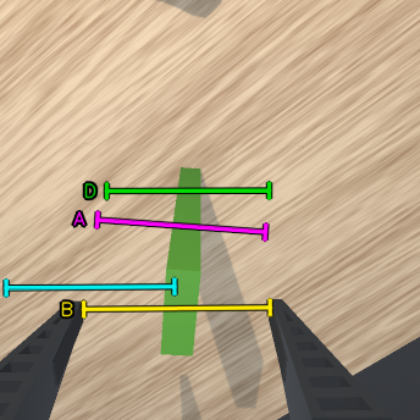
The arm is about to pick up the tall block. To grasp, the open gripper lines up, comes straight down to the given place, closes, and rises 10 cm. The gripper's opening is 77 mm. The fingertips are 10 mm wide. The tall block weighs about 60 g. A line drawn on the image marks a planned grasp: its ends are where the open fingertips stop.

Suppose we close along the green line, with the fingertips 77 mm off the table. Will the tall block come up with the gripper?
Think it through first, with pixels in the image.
Open fingertips: (106, 191) and (269, 190)
Way in: clear.
Between the pads: nothing. They close 10 mm to the side of it.
Answer: No.
